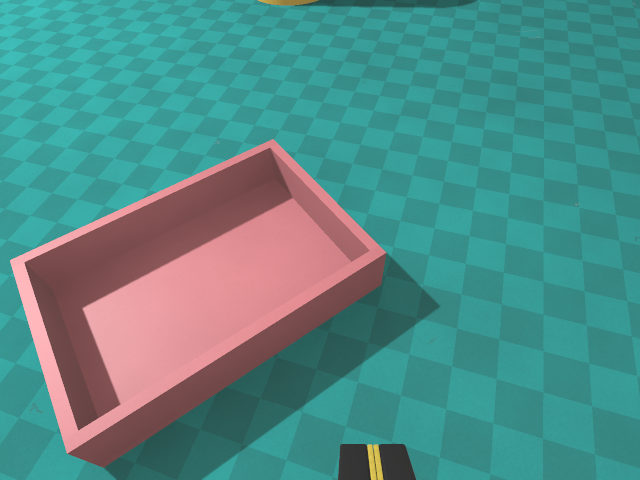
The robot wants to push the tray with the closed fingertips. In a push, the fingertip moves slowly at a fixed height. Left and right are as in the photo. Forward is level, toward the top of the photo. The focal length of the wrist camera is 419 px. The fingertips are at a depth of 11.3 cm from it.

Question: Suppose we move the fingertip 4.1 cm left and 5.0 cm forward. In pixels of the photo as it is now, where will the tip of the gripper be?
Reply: [240, 311]

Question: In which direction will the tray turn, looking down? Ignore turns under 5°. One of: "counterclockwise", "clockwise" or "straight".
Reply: straight
